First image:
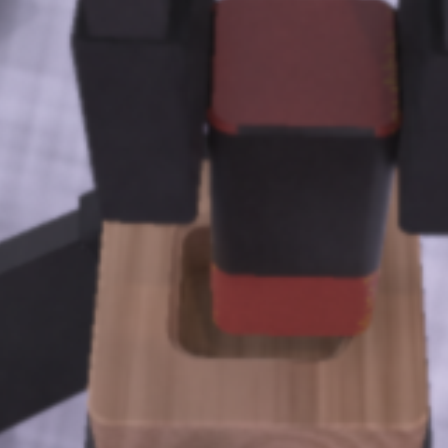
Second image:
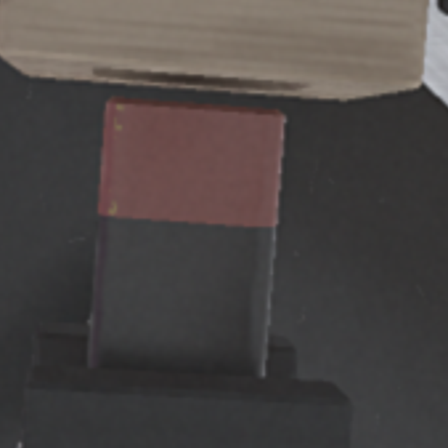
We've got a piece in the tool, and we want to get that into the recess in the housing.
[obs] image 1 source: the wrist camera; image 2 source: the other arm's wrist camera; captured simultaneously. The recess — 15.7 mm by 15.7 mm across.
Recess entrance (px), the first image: [260, 284]
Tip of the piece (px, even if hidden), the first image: [292, 273]
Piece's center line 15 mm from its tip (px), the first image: [298, 167]
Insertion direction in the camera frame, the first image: [-0.01, 0.50, 0.87]
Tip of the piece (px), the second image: [192, 104]
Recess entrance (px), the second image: [197, 80]
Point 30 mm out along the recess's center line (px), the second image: [171, 437]
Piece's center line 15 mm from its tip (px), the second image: [179, 278]
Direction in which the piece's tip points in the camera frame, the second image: [0.08, -1.00, -0.05]
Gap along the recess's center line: 1.9 mm
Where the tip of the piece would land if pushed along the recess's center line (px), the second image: [194, 82]
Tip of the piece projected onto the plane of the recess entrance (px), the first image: [291, 285]
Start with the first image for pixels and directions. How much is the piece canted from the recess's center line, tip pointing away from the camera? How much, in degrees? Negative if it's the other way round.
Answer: 0
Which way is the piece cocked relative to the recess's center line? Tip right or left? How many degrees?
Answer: 1° left
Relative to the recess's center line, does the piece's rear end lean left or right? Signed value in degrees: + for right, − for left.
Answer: +1
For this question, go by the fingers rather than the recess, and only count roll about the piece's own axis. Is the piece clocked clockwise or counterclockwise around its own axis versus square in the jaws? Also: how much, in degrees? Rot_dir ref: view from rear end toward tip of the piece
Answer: 2° counterclockwise
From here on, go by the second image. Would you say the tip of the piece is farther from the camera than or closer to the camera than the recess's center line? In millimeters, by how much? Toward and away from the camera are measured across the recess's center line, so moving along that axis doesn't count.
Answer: 3.0 mm farther
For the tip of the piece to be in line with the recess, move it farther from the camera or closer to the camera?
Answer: Closer
